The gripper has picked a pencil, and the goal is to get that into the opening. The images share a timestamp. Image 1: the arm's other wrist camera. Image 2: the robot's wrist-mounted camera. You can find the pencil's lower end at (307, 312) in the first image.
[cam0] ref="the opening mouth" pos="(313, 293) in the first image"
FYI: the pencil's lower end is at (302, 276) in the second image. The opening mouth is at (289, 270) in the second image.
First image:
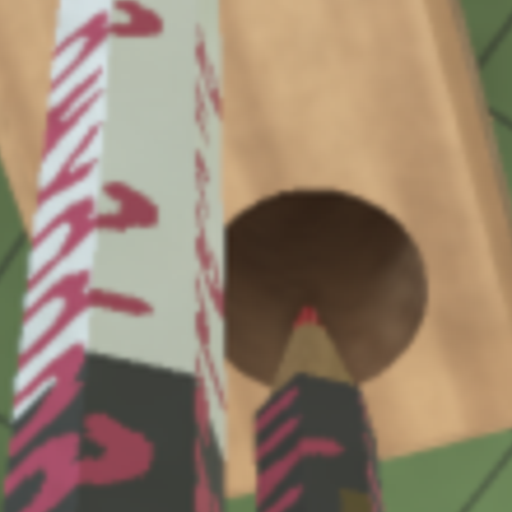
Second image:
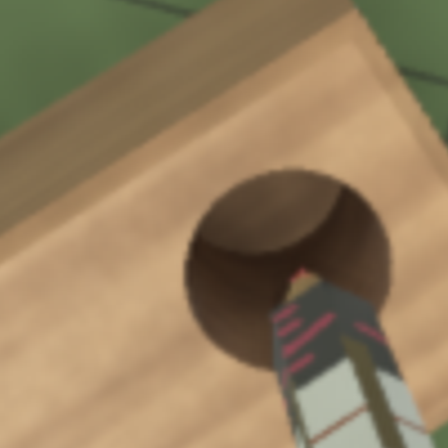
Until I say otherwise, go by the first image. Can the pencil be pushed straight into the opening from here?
Yes. It's lined up and straight, so push it straight in.
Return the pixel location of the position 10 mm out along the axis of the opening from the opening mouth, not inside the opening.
(318, 362)
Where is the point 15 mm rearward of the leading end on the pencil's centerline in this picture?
(314, 421)
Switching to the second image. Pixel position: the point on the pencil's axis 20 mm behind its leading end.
(329, 354)
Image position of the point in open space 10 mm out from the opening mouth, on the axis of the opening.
(300, 307)
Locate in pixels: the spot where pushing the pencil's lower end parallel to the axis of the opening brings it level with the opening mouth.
(300, 272)
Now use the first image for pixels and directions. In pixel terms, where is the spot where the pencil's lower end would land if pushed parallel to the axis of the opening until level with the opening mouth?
(307, 304)
